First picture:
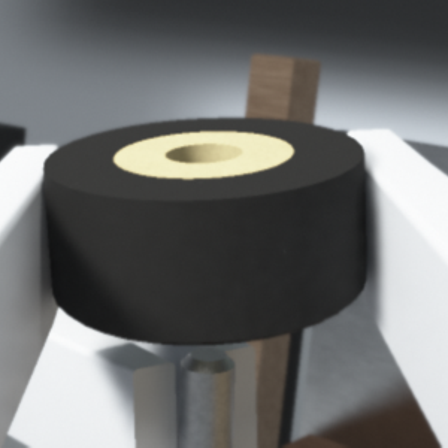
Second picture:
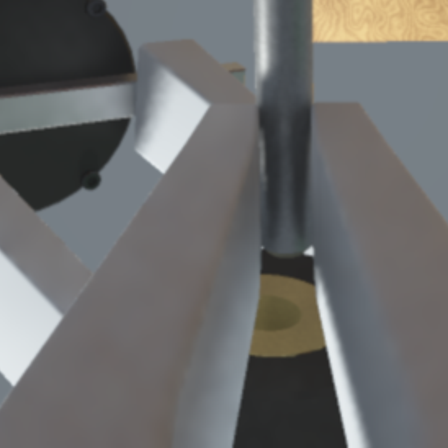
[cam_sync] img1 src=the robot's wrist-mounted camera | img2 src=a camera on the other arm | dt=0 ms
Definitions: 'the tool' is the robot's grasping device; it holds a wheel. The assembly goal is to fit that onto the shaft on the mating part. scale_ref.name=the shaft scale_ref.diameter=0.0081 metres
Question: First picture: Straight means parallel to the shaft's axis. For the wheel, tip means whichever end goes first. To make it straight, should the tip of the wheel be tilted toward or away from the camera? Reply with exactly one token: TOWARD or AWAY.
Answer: TOWARD

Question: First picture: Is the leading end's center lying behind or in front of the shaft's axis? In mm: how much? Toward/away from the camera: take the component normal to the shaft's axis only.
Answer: In front, 6 mm

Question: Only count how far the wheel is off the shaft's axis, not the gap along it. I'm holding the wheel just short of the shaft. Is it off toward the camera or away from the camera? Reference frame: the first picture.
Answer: It's off toward the camera.

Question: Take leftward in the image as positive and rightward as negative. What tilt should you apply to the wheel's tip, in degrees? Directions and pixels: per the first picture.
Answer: 4°

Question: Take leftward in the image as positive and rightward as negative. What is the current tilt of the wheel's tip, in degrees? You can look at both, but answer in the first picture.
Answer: -4°

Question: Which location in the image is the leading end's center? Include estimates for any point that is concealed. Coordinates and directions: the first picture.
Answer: x=209, y=282

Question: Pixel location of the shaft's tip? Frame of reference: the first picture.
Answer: x=208, y=354

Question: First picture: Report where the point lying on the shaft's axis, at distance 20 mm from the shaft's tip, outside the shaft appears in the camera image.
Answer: x=211, y=222

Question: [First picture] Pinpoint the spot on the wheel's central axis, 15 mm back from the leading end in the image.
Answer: x=204, y=179

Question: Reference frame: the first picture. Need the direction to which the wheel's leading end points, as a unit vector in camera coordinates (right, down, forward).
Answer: [0.04, 0.98, 0.20]

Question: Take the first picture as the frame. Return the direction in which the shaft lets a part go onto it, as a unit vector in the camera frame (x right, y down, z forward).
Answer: [-0.02, 0.99, 0.13]

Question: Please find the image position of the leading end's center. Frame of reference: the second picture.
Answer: x=266, y=312

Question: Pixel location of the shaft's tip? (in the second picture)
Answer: x=287, y=249

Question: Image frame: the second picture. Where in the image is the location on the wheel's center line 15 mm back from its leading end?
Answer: x=259, y=397

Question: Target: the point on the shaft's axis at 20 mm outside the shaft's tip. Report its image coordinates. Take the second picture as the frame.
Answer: x=288, y=371

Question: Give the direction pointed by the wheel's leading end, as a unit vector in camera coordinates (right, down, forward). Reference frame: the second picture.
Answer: [0.08, -0.95, -0.31]

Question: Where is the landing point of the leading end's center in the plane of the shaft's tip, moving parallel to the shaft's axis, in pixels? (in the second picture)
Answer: x=264, y=234

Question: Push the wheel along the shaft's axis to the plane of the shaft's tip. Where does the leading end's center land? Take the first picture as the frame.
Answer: x=207, y=370
